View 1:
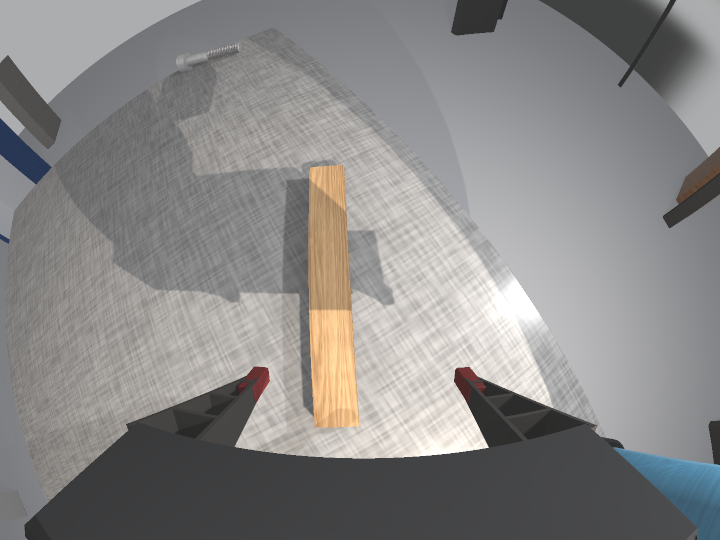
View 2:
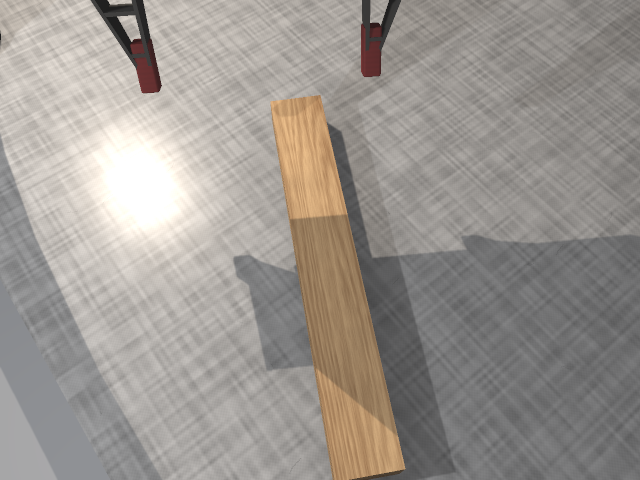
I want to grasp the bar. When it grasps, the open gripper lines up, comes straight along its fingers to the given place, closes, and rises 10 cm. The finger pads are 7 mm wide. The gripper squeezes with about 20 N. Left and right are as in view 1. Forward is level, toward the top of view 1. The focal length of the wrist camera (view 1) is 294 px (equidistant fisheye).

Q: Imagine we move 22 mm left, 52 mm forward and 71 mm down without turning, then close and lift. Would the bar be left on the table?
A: No.

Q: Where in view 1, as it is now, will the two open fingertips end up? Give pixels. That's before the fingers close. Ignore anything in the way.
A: (273, 310) and (400, 312)

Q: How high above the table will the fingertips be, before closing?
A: 12 mm

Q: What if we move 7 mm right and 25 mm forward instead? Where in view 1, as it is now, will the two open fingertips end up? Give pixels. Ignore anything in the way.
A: (282, 333) and (463, 332)

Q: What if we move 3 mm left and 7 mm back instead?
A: (264, 386) and (449, 388)

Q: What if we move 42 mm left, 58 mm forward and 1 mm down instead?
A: (216, 280) and (380, 281)

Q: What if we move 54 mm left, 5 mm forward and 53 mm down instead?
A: (227, 362) and (362, 370)

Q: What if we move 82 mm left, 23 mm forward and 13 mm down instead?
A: (172, 331) and (317, 341)

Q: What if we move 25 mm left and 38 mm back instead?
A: (231, 431) and (413, 441)

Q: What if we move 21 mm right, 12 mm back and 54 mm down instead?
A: (318, 390) and (459, 387)

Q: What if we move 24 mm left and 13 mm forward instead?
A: (233, 351) and (413, 356)
